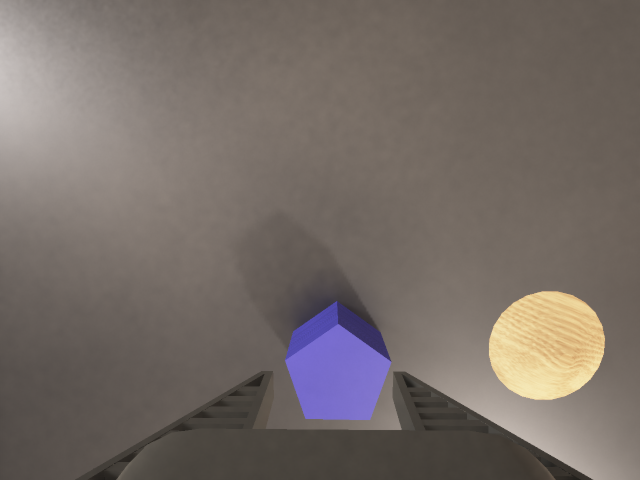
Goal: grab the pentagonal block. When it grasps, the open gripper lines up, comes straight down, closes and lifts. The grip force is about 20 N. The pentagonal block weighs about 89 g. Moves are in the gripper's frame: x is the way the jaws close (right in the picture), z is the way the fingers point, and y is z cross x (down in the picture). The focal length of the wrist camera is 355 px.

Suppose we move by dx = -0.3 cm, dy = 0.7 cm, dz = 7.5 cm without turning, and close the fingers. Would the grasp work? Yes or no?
No
